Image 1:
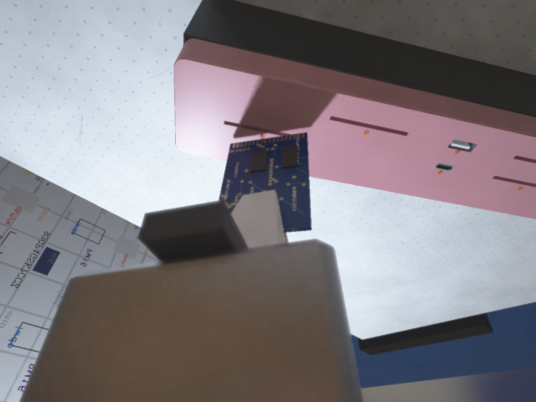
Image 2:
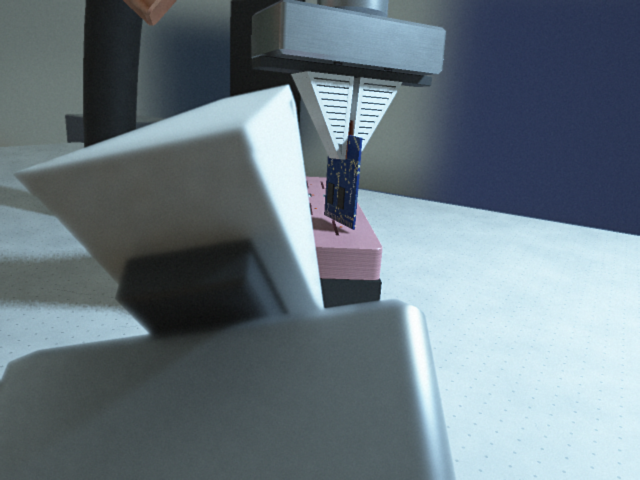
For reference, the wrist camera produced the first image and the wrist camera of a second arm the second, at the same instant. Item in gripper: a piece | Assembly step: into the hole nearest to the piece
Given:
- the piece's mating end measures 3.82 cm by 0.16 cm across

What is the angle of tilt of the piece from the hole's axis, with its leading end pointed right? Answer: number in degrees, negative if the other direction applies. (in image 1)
0

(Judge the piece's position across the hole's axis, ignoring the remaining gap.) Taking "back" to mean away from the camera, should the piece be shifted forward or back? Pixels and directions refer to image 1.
forward

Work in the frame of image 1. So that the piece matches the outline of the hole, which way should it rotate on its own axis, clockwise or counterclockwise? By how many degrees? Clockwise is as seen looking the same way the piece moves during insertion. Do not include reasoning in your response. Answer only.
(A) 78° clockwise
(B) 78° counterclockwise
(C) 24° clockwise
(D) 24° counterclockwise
C

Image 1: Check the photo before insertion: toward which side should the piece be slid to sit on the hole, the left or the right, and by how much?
The left, 2.6 mm

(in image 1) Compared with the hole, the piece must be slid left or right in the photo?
Left

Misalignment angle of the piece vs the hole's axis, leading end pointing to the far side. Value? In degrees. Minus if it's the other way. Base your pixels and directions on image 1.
0
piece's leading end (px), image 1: (268, 139)
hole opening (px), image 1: (263, 130)
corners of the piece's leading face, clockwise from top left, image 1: (230, 143), (307, 131), (307, 134), (231, 145)
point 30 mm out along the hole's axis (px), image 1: (259, 173)
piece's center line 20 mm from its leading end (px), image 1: (265, 167)
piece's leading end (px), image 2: (338, 222)
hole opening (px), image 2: (335, 226)
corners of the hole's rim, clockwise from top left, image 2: (331, 219), (334, 219), (339, 235), (335, 235)
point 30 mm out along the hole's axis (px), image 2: (338, 180)
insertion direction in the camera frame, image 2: [-0.06, 0.96, 0.29]
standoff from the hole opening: 2.6 mm
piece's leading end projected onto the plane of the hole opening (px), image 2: (338, 225)
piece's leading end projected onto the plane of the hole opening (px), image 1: (268, 135)
